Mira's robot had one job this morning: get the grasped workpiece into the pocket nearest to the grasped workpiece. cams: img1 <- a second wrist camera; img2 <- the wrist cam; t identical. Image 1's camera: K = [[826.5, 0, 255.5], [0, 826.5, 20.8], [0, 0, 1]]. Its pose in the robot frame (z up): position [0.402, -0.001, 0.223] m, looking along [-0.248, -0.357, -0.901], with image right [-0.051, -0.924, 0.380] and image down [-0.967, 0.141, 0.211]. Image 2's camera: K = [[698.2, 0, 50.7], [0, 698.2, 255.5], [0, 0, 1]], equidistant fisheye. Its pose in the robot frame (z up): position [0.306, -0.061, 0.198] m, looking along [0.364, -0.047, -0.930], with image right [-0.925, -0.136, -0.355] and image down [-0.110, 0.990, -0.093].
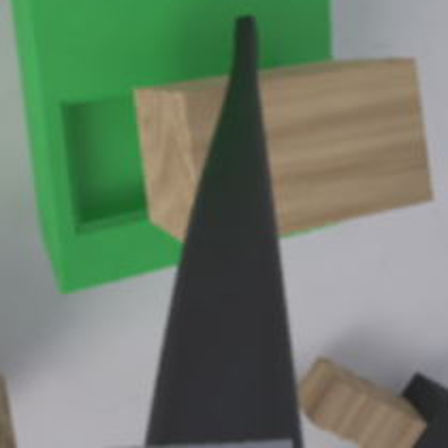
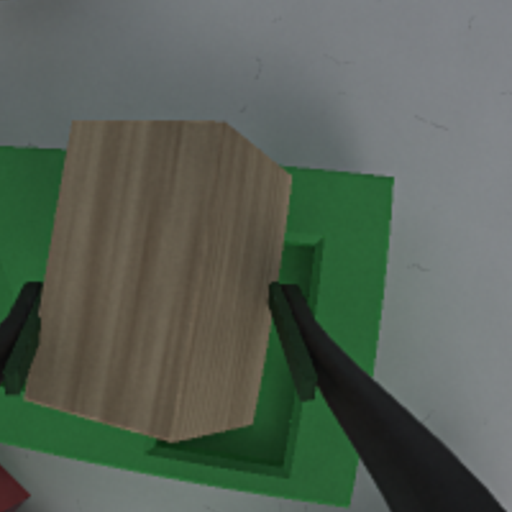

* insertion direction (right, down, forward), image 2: [0.35, 0.09, 0.93]
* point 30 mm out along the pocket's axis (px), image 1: (222, 195)
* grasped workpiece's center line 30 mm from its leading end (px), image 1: (298, 146)
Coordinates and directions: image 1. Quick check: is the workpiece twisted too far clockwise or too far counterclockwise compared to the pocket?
clockwise
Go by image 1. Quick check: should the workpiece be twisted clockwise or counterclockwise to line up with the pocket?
counterclockwise
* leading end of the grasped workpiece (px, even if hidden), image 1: (245, 136)
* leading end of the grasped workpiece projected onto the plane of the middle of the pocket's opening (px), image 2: (217, 293)
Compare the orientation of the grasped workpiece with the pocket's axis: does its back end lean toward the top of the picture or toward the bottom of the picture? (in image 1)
up
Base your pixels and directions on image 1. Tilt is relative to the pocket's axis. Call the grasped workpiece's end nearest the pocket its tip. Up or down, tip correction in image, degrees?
Up 16°
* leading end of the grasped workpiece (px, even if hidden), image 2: (209, 290)
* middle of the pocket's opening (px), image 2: (234, 348)
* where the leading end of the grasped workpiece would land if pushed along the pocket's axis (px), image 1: (224, 117)
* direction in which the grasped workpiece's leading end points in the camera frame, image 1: [-0.37, 0.06, 0.93]
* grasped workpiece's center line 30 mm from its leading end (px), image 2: (141, 274)
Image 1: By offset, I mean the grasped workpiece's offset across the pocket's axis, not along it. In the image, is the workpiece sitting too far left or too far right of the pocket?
Right
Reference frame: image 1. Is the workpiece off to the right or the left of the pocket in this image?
The right
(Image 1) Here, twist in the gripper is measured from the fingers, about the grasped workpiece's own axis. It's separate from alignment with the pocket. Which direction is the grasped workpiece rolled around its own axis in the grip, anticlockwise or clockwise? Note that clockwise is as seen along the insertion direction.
clockwise
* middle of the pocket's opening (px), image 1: (180, 147)
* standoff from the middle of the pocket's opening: 14.3 mm
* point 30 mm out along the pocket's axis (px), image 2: (218, 354)
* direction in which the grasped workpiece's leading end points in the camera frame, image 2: [0.59, 0.14, 0.80]
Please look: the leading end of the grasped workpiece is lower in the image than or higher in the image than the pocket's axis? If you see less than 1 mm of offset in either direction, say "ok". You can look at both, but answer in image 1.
higher
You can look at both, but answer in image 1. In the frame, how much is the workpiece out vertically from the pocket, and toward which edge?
6.3 mm, toward the top edge
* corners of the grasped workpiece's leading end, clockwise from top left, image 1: (135, 90), (331, 62), (345, 177), (151, 217)
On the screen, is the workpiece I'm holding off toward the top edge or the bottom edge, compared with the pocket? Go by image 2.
top
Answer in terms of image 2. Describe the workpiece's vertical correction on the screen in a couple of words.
Move it down
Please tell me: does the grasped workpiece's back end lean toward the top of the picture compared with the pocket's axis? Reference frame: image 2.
yes
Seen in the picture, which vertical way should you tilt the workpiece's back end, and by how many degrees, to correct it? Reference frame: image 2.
Down, 3°
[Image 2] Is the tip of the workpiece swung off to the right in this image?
Yes.
